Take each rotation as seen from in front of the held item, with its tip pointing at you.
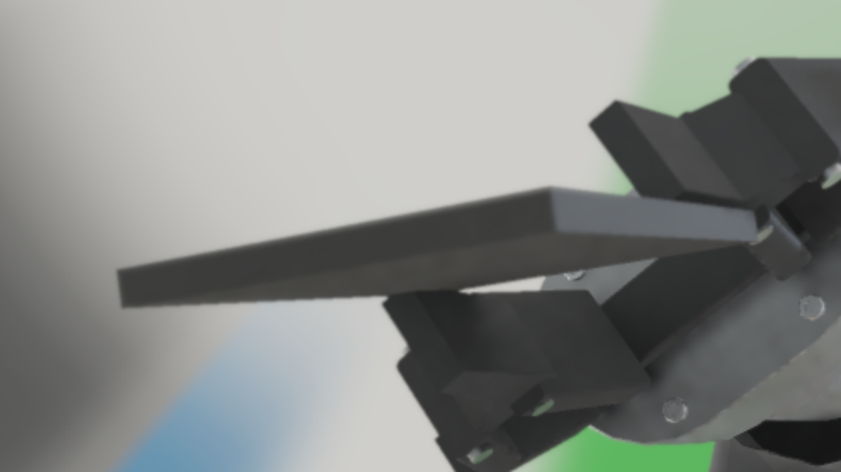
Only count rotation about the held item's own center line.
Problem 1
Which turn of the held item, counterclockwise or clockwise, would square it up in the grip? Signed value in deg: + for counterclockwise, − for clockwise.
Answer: 29.4
